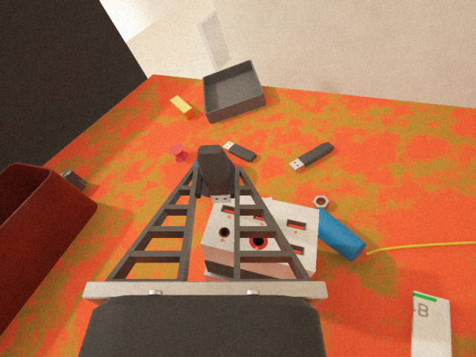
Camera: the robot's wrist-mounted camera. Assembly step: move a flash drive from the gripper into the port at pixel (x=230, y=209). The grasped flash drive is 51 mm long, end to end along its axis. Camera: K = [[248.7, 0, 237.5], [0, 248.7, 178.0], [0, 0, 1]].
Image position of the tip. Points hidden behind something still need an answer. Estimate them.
[222, 200]
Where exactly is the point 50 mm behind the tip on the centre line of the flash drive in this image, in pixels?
[210, 150]
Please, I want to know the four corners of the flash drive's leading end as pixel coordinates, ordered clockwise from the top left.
[213, 197], [231, 196], [231, 202], [212, 203]
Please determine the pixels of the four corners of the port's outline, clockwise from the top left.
[223, 204], [240, 208], [239, 215], [221, 211]
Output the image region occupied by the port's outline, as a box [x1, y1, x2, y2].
[221, 204, 240, 215]
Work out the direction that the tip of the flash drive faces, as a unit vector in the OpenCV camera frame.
[0.06, 0.55, 0.83]
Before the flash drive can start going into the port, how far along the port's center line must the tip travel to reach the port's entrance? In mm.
7.1 mm
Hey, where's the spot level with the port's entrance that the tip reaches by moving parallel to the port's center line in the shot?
[222, 205]
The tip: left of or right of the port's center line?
Left
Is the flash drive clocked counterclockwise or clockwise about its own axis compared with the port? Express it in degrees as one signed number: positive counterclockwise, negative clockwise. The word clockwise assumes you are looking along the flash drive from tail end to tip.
13.8
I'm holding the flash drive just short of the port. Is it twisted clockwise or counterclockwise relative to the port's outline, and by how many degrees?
Counterclockwise, 13.8 degrees.
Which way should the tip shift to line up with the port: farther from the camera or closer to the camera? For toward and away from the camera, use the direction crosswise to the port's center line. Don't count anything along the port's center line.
Closer
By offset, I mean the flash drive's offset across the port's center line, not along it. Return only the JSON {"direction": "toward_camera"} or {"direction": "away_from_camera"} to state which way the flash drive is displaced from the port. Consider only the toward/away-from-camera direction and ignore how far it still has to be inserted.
{"direction": "away_from_camera"}
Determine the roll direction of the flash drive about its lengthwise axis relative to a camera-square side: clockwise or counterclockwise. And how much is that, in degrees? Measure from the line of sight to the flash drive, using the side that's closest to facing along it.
Clockwise, 13.8 degrees
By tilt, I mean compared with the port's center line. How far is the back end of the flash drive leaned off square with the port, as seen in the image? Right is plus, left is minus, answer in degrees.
-4.5°
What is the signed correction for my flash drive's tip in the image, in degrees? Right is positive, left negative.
-4.5°
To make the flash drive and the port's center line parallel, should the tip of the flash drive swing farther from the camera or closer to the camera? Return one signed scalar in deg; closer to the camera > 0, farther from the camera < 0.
1.6
